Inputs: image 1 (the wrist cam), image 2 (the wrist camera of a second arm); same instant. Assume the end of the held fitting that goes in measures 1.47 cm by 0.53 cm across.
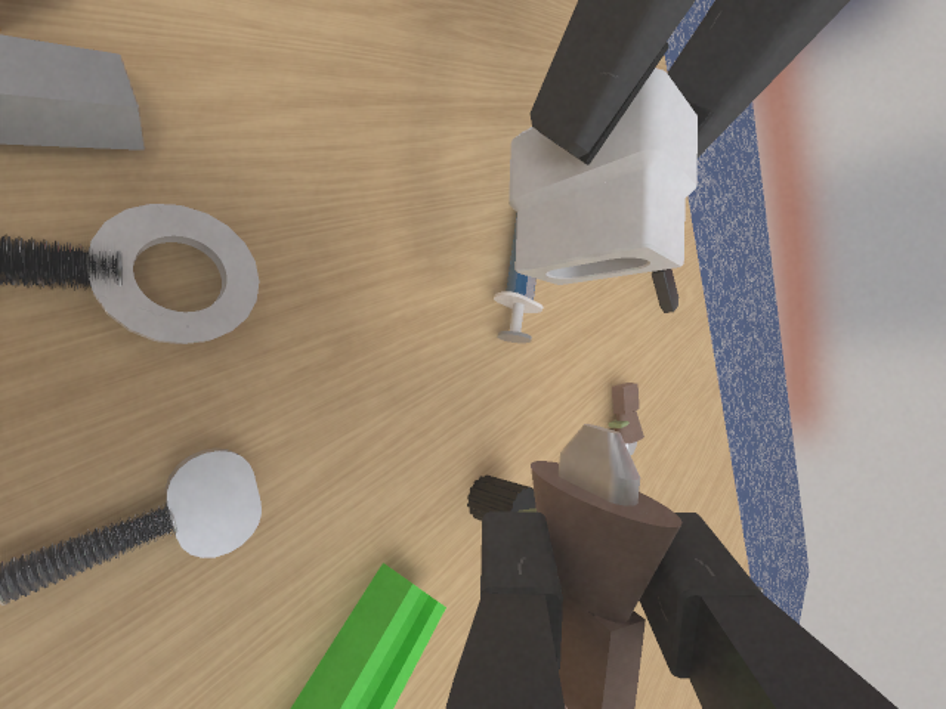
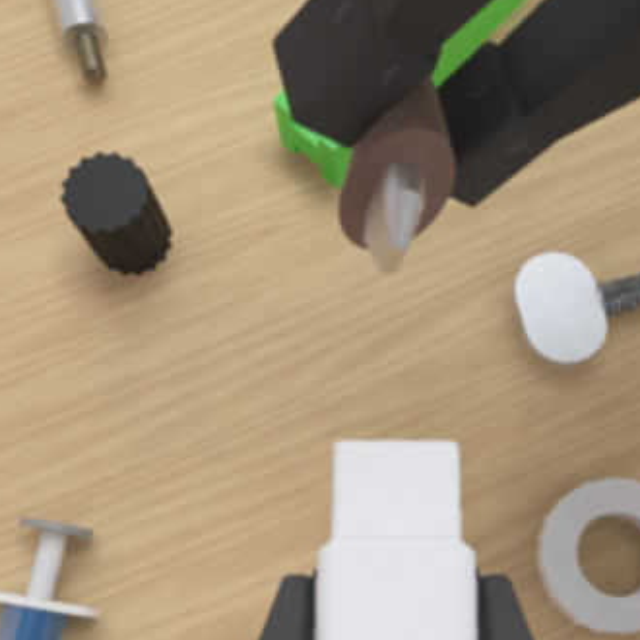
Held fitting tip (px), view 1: [601, 428]
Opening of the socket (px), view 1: [594, 269]
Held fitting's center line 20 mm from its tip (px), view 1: [586, 553]
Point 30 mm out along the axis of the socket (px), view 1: [589, 454]
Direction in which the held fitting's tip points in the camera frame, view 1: [0.11, -0.99, -0.01]
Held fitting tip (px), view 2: [392, 261]
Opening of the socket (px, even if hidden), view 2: [396, 463]
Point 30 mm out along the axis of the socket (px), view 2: [396, 235]
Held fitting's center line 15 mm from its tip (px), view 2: [395, 159]
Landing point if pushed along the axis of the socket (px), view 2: [392, 460]
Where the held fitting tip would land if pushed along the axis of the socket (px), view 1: [605, 268]
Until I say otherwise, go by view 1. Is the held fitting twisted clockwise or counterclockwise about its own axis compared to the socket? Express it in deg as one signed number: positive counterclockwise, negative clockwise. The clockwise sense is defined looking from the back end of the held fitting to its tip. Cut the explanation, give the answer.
14.6
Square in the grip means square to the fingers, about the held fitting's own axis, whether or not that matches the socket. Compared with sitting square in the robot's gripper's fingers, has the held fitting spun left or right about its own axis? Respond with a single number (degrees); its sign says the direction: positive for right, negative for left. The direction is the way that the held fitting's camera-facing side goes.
31.3
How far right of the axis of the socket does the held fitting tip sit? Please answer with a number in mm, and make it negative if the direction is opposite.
1.7
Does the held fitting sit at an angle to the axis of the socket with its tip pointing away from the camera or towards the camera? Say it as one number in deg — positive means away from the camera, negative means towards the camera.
-1.2
